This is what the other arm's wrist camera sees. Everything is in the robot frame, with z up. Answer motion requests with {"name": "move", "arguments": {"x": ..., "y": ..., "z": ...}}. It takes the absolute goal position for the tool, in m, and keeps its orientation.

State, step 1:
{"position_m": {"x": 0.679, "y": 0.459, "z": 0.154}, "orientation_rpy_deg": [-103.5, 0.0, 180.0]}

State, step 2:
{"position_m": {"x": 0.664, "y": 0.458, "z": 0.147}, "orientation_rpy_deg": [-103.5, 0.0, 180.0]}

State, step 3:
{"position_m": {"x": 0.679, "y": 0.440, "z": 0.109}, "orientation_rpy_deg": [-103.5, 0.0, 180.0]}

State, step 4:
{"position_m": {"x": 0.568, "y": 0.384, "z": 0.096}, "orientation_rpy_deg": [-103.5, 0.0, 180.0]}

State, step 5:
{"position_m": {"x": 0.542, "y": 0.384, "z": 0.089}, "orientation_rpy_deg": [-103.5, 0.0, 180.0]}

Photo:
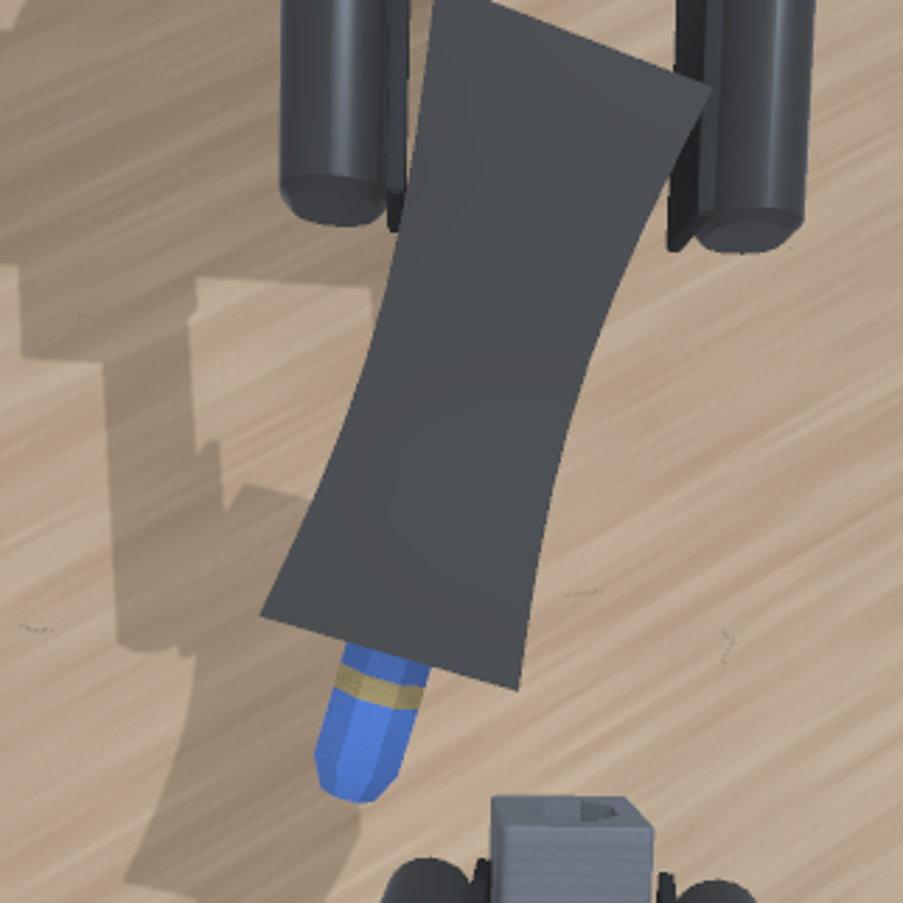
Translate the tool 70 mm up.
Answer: {"name": "move", "arguments": {"x": 0.542, "y": 0.384, "z": 0.159}}

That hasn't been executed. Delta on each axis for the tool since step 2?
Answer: {"x": -0.122, "y": -0.074, "z": -0.058}
